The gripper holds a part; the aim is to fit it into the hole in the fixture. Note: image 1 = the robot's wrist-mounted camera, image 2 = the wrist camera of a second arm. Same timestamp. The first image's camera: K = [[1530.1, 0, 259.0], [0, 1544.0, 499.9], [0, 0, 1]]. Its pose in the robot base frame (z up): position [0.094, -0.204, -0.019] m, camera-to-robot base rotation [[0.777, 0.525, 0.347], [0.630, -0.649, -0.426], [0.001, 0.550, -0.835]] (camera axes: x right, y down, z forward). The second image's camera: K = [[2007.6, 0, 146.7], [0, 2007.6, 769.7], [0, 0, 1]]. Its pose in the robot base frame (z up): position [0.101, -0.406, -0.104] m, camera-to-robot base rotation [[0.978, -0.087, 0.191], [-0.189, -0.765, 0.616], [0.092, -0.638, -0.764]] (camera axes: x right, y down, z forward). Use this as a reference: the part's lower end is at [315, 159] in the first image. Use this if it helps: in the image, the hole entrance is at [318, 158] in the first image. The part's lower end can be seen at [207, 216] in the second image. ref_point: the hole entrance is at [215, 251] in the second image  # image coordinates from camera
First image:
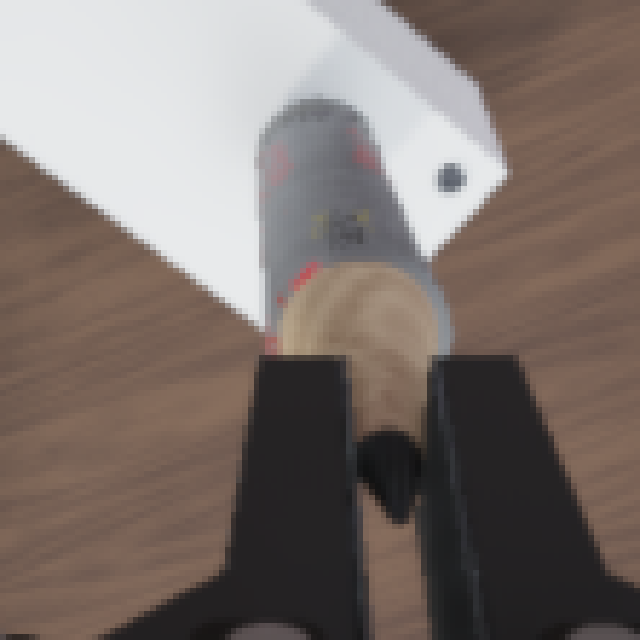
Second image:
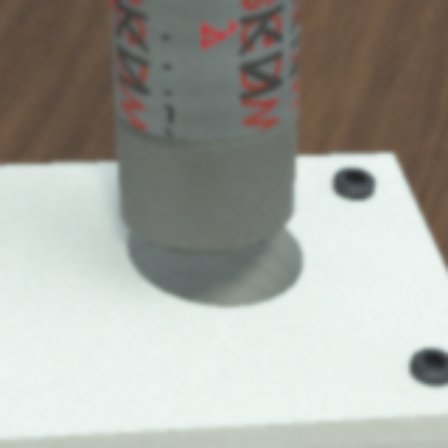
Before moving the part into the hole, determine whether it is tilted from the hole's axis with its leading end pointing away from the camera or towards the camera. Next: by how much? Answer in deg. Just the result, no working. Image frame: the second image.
6 deg towards
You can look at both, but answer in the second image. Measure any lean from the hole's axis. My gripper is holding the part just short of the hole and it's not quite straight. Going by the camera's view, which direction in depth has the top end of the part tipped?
Away from the camera
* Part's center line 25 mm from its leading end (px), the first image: [325, 202]
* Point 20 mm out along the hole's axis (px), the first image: [323, 218]
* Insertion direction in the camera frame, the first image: [0.00, -0.55, 0.84]
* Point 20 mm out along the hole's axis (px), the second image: [243, 53]
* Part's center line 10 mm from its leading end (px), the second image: [206, 112]
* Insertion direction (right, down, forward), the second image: [-0.09, 0.64, 0.76]
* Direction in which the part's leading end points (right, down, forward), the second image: [0.03, 0.73, 0.69]
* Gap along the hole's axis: 3.4 mm
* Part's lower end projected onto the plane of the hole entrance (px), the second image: [203, 248]
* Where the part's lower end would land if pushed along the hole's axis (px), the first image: [314, 150]
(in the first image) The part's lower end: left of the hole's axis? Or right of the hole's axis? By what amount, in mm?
0.4 mm left
